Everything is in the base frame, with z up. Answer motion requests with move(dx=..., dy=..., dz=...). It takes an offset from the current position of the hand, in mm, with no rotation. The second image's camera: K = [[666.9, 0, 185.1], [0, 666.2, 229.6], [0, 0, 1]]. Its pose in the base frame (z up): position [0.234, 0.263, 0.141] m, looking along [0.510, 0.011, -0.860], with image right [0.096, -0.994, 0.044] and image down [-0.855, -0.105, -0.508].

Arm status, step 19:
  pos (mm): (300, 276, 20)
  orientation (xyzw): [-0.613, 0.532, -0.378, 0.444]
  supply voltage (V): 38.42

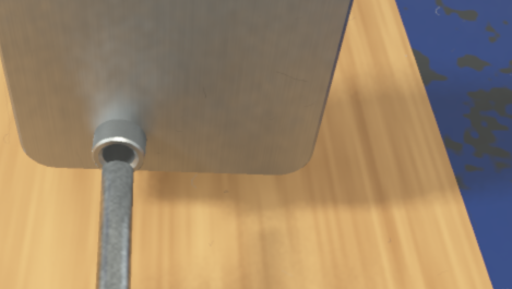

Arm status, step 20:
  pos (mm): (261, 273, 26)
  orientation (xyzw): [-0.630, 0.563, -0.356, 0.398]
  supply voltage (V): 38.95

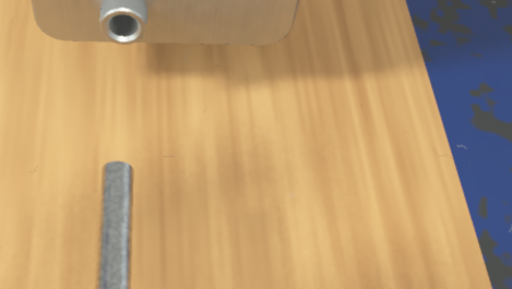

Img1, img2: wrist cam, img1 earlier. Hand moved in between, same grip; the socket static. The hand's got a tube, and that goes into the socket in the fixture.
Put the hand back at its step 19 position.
move(dx=39, dy=3, dz=-6)
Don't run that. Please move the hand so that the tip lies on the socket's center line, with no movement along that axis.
move(dx=0, dy=0, dz=0)
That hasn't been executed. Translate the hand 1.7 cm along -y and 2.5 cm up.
move(dx=0, dy=-17, dz=25)
